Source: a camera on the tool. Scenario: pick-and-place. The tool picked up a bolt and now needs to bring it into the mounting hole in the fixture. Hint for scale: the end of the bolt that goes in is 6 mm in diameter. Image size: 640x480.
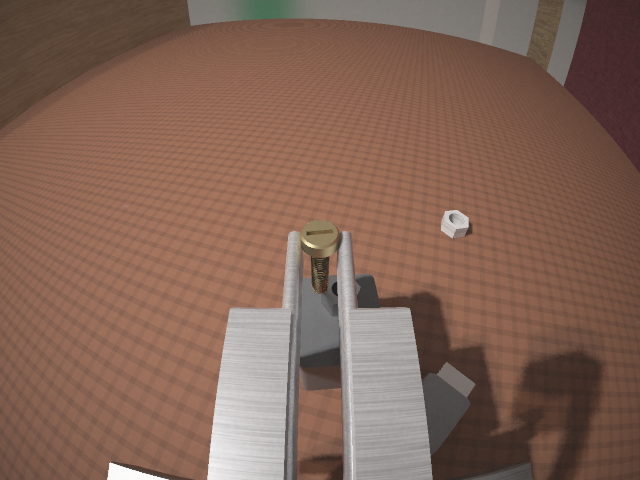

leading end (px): (320, 287)
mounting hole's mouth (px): (341, 288)
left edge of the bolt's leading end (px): (311, 286)
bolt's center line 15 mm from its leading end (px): (320, 261)
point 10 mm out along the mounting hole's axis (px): (342, 272)
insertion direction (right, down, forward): [0.00, 0.67, 0.74]
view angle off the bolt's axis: 34°
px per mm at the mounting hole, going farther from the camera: 2.3
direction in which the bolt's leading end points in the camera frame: [0.00, 0.67, 0.74]
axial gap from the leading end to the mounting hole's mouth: 1 mm
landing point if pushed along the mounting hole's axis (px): (320, 289)
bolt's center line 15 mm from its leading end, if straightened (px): (320, 261)
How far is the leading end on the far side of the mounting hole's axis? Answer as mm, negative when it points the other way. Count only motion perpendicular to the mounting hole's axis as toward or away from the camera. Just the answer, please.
-1
